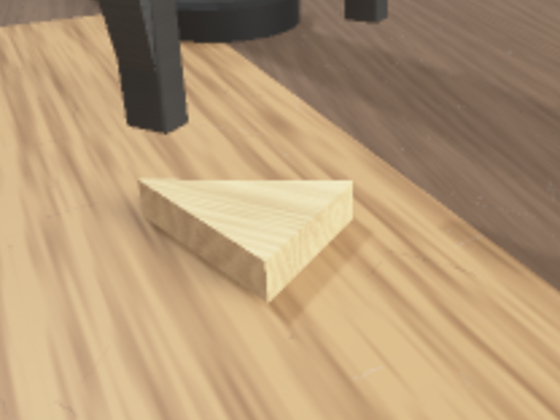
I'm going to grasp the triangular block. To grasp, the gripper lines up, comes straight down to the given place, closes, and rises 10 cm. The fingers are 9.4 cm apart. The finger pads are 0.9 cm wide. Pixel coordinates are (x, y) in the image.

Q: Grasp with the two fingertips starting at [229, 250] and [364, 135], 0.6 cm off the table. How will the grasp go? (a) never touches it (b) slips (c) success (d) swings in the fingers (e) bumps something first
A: e
